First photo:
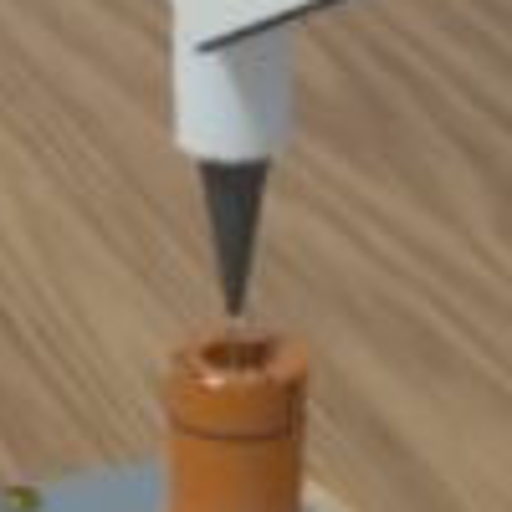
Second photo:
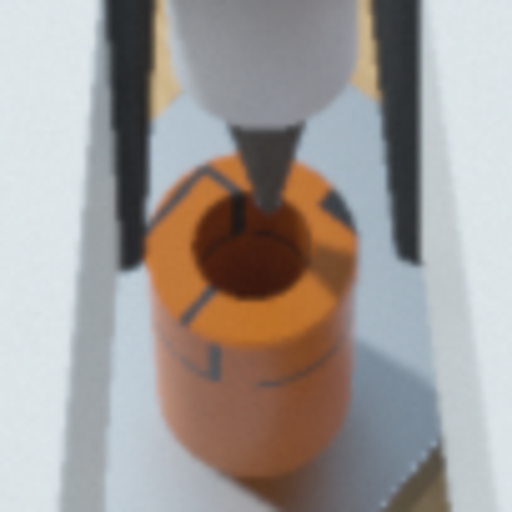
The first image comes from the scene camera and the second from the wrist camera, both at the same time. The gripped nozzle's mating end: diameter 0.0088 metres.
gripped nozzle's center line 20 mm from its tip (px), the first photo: [233, 152]
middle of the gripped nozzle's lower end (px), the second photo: [268, 202]
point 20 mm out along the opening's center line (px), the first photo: [246, 194]

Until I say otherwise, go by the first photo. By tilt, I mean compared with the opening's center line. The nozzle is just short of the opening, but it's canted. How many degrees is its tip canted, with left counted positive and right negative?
-3°
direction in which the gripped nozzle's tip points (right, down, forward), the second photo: [0.02, 0.66, 0.75]

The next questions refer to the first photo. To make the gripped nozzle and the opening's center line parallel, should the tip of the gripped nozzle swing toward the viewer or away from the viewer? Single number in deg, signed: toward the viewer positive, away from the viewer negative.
0
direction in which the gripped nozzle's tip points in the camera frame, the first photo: [0.07, 0.88, 0.46]
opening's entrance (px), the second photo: [252, 245]

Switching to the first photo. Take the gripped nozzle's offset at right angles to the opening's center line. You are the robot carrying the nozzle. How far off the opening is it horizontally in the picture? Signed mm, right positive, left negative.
-0.8 mm

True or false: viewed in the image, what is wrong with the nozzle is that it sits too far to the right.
False
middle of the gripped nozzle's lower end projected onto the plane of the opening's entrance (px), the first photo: [232, 349]
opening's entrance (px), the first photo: [239, 354]
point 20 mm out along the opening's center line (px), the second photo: [251, 118]
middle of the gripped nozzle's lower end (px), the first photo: [234, 313]
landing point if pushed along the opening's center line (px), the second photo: [268, 229]
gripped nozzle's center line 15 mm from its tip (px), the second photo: [265, 97]
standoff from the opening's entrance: 4.5 mm

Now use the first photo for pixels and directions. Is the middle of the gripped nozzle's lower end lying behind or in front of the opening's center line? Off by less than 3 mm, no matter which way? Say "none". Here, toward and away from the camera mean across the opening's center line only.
none
